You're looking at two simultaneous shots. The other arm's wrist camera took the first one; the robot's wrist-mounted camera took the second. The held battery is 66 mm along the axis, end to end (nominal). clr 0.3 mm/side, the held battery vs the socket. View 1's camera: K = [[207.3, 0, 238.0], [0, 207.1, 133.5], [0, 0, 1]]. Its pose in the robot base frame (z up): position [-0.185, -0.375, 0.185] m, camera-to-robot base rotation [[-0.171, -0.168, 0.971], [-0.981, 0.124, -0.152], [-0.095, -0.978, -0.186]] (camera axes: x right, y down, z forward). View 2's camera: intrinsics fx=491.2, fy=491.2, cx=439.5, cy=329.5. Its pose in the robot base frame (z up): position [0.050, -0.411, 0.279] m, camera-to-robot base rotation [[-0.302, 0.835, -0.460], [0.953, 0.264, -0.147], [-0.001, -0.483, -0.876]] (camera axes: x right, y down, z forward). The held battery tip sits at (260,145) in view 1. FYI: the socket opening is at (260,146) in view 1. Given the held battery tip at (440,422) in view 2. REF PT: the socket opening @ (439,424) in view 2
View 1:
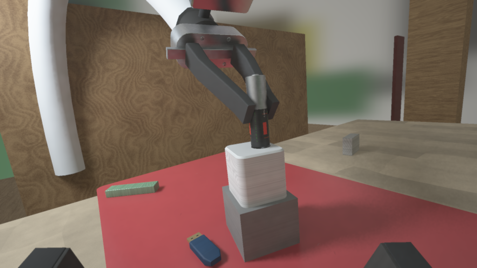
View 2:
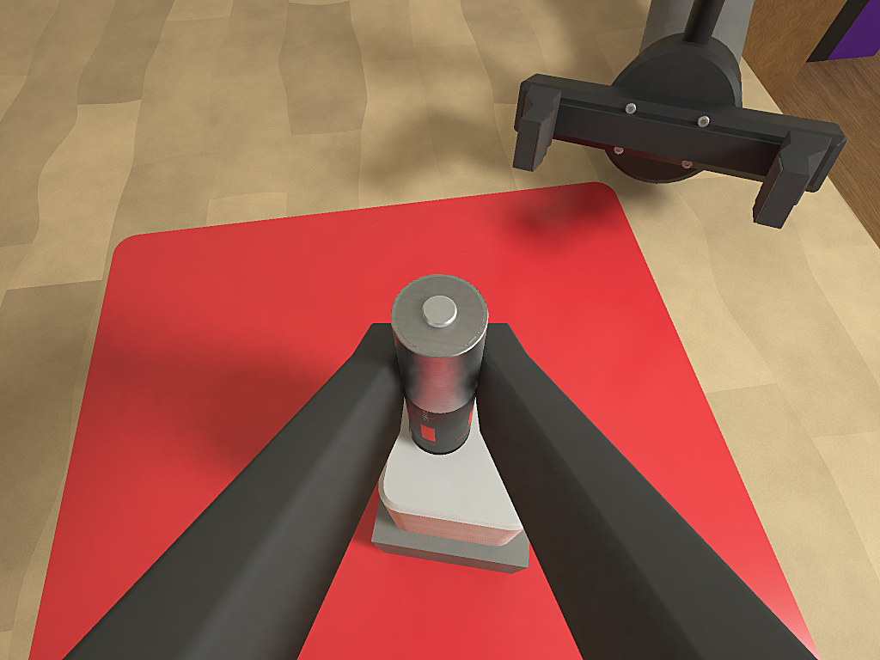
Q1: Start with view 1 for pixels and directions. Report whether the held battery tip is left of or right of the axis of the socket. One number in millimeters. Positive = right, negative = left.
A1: -0.2
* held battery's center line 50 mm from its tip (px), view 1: (256,92)
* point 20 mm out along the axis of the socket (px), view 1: (259,125)
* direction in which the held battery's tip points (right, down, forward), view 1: [0.09, 0.98, 0.18]
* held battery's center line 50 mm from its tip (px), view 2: (439,349)
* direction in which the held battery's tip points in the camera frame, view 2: [0.00, 0.48, 0.88]
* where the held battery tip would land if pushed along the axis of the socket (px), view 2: (440,424)
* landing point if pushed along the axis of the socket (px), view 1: (260,146)
